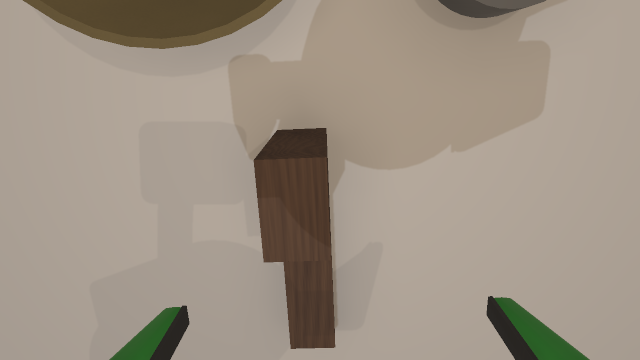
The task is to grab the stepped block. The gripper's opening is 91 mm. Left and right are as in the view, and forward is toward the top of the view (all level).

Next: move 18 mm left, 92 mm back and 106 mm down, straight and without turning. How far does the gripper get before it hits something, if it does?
About 134 mm

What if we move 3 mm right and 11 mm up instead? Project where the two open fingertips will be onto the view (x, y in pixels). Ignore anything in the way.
[184, 339] and [513, 330]
